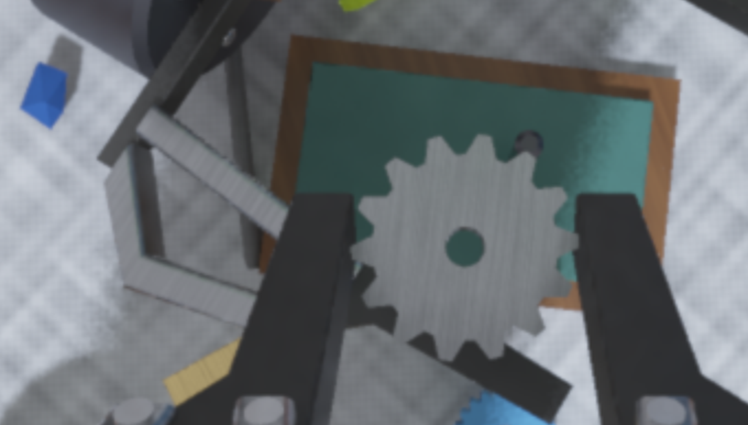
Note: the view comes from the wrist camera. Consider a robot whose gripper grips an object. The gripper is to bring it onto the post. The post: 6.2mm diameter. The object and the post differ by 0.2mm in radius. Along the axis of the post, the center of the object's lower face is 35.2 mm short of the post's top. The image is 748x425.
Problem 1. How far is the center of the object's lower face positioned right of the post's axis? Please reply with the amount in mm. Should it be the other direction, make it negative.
-13.7

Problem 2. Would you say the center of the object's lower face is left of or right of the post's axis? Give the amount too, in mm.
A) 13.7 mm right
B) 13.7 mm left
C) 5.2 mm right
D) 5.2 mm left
B

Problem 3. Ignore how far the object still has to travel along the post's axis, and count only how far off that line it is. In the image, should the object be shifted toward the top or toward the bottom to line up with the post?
Toward the top

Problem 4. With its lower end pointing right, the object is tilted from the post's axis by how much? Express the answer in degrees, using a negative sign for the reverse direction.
0
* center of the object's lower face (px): (464, 248)
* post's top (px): (529, 143)
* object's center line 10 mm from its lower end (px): (465, 247)
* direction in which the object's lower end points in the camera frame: [-0.01, 0.08, 1.00]
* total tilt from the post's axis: 0°
